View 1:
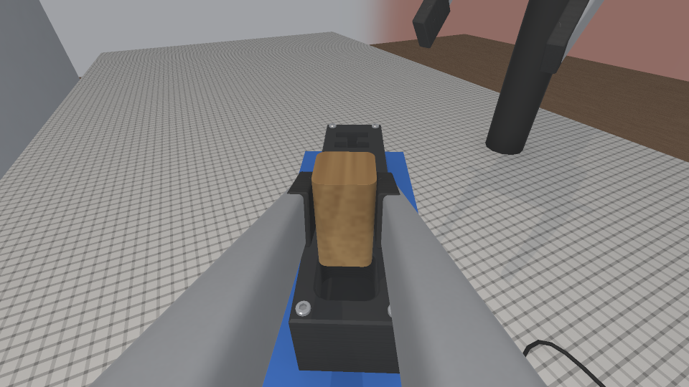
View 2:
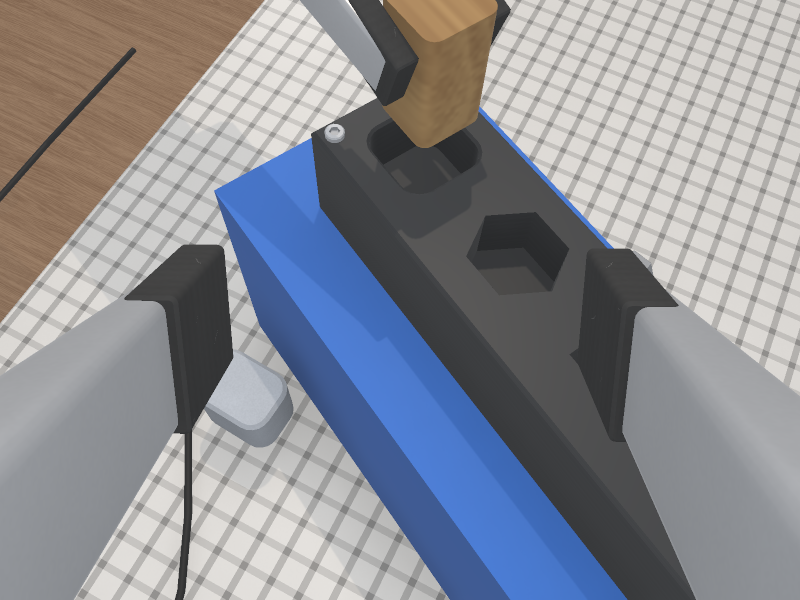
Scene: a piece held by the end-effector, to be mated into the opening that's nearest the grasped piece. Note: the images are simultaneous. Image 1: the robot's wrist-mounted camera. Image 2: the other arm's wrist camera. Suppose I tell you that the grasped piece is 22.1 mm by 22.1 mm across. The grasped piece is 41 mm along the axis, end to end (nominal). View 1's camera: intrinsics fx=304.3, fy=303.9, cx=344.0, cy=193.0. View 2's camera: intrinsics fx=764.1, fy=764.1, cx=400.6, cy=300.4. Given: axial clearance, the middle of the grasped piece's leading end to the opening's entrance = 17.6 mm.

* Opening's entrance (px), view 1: (347, 273)
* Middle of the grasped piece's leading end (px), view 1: (345, 246)
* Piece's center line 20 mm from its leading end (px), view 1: (345, 211)
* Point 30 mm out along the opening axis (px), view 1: (346, 226)
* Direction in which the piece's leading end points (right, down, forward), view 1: [0.01, 0.80, 0.60]
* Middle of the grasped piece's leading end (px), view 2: (429, 109)
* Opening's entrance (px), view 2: (424, 146)
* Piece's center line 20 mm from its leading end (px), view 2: (434, 60)
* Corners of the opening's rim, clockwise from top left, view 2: (361, 136), (433, 97), (487, 156), (414, 199)
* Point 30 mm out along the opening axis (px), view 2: (430, 80)
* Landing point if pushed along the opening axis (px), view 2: (426, 146)
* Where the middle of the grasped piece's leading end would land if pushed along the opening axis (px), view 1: (346, 272)
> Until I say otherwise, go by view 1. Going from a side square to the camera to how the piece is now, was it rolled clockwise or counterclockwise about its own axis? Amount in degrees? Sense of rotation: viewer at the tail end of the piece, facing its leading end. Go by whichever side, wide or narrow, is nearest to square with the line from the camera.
2° clockwise
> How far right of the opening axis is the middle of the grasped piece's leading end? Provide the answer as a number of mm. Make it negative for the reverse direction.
-0.5
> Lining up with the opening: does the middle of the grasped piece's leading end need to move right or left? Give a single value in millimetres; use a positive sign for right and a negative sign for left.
0.5
